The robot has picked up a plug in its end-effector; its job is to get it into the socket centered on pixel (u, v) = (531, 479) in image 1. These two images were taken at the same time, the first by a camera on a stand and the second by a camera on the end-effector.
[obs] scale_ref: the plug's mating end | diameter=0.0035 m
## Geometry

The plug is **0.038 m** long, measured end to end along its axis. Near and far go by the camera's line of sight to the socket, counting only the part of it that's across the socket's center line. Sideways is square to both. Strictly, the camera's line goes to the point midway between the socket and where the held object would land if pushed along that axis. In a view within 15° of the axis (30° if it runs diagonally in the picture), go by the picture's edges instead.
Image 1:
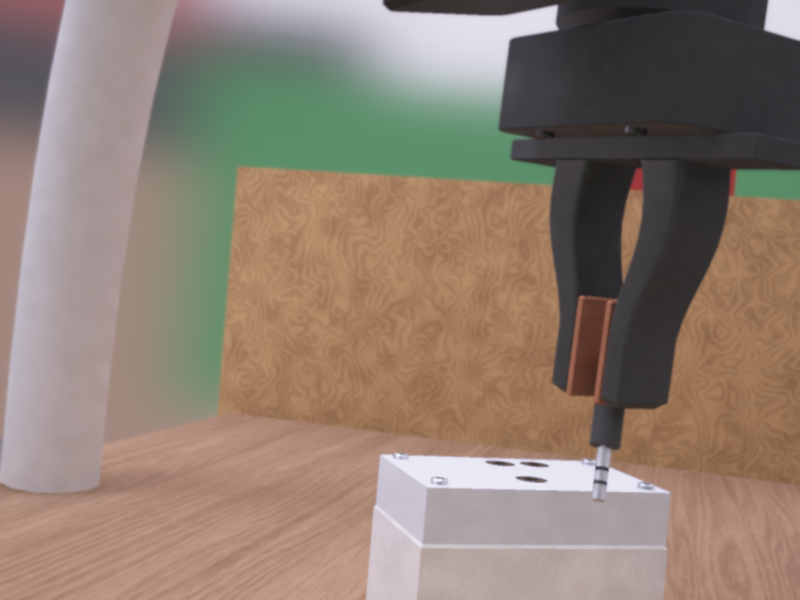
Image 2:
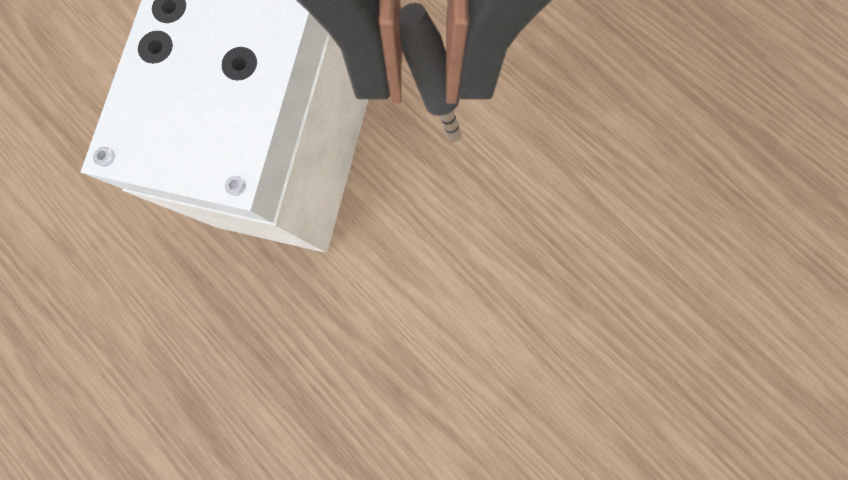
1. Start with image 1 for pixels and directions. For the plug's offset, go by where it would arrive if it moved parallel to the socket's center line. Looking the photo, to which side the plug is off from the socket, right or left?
Right

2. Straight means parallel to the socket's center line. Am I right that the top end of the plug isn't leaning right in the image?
No

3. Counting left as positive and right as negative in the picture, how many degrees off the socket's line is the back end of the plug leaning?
-2.4°

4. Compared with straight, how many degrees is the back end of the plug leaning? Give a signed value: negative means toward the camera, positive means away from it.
+18.2°

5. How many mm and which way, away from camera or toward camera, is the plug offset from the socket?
62.0 mm toward the camera.

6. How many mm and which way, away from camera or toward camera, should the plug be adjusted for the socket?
62.0 mm away from the camera.
